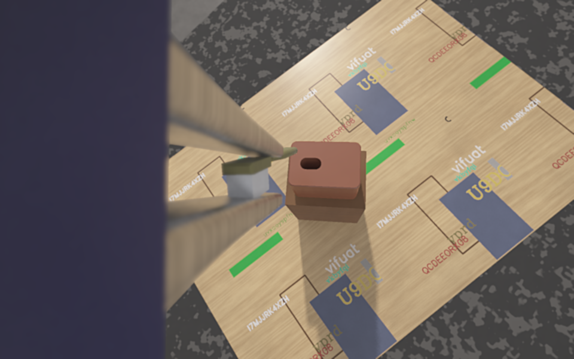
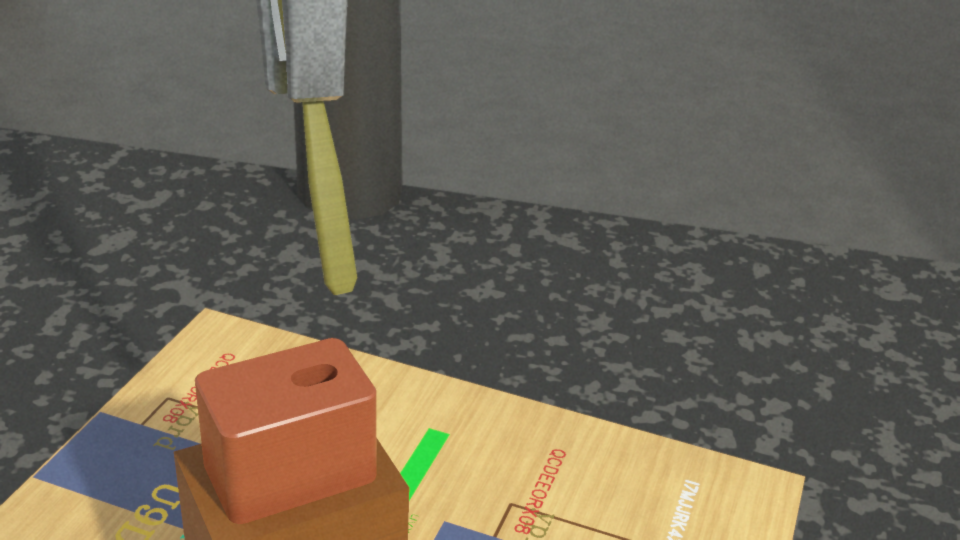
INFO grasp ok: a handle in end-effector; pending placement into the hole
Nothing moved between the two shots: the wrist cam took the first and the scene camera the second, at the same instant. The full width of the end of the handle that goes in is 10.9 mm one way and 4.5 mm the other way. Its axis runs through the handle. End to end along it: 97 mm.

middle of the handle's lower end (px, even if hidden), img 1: (290, 150)
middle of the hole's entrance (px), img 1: (310, 163)
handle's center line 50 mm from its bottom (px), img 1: (271, 157)
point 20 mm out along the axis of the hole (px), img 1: (308, 154)
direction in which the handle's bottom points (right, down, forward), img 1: [0.19, -0.16, 0.97]
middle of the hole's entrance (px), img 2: (314, 375)
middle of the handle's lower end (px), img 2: (342, 292)
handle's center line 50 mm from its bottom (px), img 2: (318, 136)
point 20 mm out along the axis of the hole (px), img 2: (312, 326)
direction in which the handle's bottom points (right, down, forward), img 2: [0.13, 0.97, 0.19]
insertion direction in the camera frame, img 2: [-0.05, 0.83, 0.55]
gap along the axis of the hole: 29.2 mm
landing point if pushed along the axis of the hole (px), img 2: (344, 364)
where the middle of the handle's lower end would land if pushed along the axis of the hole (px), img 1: (295, 164)
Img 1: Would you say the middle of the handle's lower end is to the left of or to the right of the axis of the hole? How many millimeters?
left, 10.6 mm
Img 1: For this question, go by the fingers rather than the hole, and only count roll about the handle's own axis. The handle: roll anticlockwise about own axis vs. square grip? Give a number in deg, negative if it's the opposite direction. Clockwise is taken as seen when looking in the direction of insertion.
2
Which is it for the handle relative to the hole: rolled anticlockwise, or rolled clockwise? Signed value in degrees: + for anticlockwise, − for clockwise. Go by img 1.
3
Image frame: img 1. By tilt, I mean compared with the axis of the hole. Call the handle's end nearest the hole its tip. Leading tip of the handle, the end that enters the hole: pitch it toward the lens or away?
Toward the lens
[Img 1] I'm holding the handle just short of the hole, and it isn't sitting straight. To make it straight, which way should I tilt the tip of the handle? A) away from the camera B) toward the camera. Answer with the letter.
B
